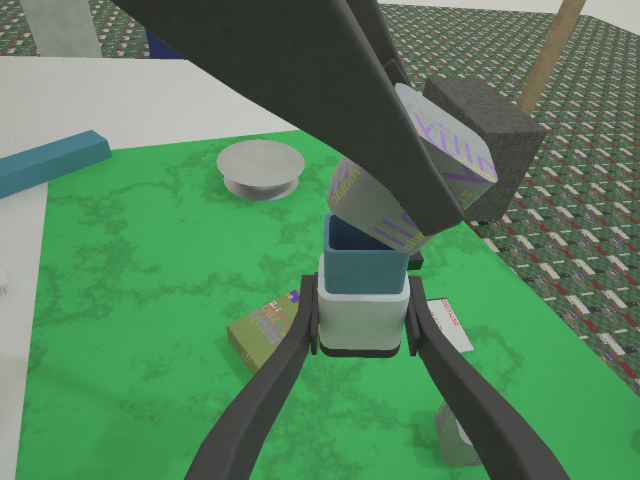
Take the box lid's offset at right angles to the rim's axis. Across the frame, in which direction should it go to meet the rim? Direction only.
left
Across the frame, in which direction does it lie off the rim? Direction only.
right
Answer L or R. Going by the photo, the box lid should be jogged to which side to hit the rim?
L
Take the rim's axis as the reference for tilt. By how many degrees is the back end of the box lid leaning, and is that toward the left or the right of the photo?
31.3°, toward the right.
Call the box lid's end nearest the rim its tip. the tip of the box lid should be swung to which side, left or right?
right
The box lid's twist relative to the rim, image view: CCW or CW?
CW
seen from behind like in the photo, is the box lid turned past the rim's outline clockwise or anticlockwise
clockwise
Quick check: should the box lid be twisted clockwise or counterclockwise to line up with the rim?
counterclockwise
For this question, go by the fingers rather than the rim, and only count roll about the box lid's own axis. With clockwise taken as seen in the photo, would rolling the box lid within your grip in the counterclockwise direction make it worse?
No
